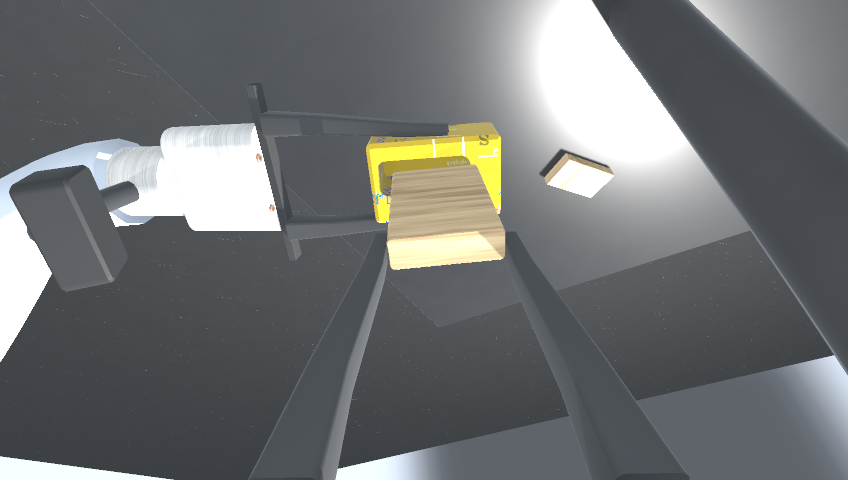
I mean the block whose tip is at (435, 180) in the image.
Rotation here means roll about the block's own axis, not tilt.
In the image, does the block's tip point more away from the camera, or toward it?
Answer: away
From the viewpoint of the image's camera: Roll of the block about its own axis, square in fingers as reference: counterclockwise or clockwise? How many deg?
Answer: 4.1 degrees counterclockwise
